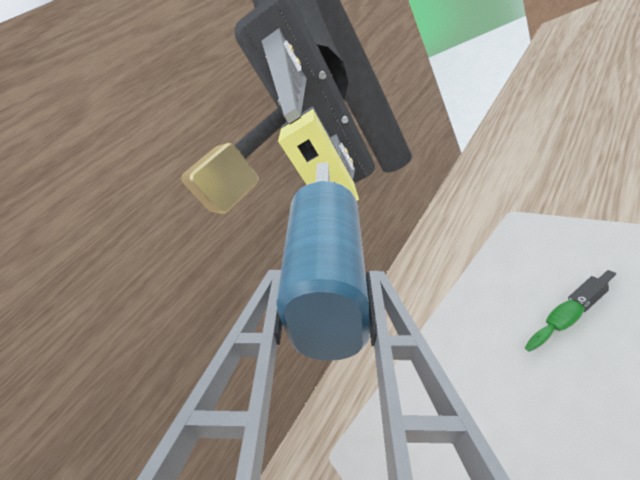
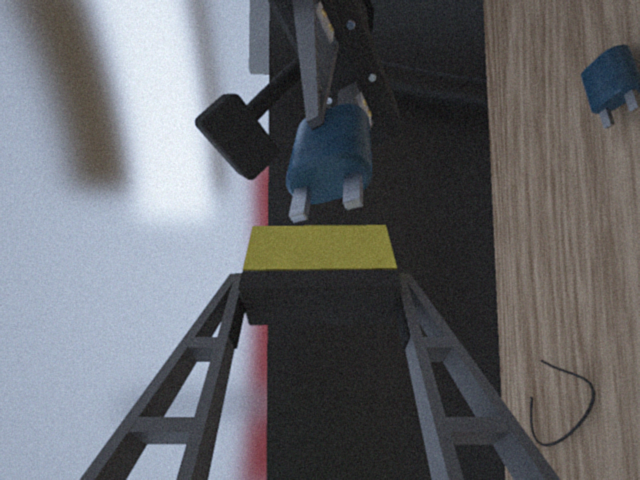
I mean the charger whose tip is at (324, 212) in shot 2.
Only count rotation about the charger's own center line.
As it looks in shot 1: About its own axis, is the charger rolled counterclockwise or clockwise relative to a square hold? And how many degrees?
Counterclockwise, 7 deg

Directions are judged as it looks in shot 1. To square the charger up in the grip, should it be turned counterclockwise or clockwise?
Clockwise

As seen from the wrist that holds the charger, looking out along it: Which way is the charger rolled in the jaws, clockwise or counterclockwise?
Counterclockwise
